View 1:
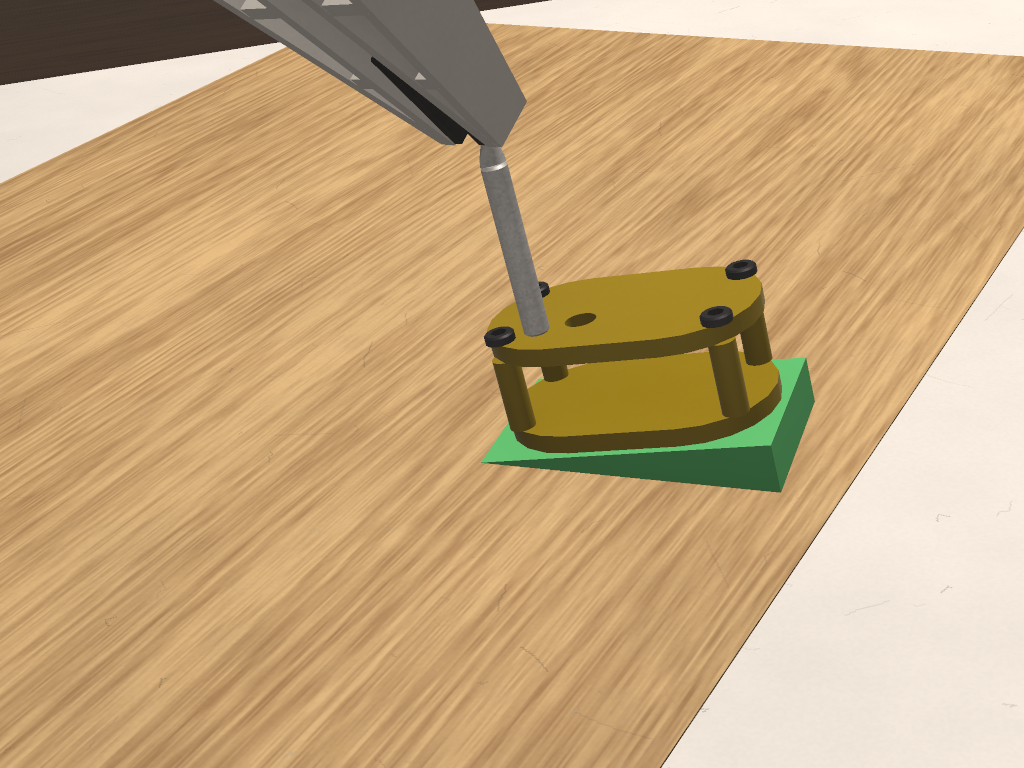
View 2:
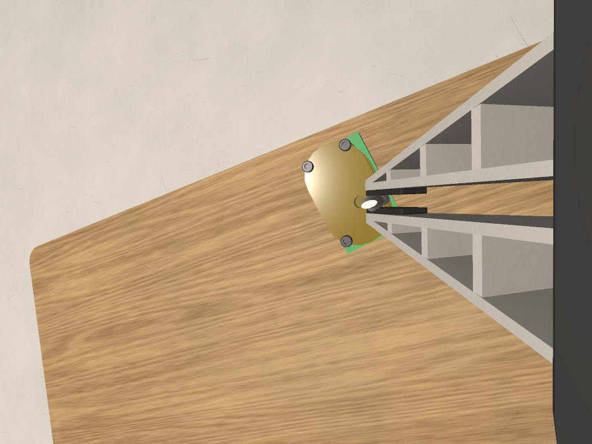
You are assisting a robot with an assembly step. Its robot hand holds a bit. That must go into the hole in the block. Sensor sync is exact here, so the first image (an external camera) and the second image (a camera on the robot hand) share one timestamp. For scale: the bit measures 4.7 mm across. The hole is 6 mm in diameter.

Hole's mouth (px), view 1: [580, 319]
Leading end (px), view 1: [537, 332]
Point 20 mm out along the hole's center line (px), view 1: [555, 217]
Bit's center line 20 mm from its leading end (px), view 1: [509, 227]
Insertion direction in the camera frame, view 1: [0.24, 0.89, 0.39]
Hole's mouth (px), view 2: [360, 201]
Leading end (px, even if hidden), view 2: [384, 199]
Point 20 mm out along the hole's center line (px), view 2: [354, 202]
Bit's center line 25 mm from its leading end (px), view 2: [380, 200]
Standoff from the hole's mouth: 3.0 mm
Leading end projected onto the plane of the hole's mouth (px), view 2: [385, 199]
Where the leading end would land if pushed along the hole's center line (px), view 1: [541, 347]

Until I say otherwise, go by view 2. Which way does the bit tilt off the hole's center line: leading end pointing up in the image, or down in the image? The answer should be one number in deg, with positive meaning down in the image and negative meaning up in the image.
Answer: 0

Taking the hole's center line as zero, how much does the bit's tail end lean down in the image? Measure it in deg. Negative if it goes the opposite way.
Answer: 0

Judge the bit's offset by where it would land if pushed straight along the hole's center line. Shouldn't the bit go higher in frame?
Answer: No

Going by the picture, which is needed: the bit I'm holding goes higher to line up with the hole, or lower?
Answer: lower

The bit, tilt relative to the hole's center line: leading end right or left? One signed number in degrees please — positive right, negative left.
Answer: 0
